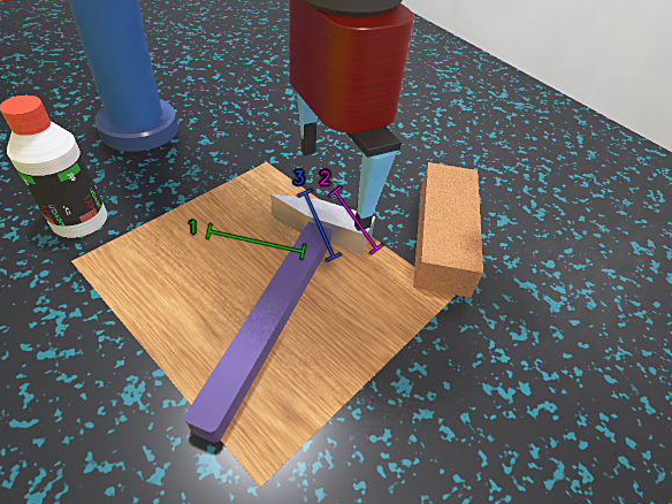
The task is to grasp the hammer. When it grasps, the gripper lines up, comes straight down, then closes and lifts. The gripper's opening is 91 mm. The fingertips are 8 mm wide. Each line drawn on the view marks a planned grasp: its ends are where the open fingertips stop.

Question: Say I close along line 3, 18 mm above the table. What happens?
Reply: It's held firmly, and lifts cleanly.
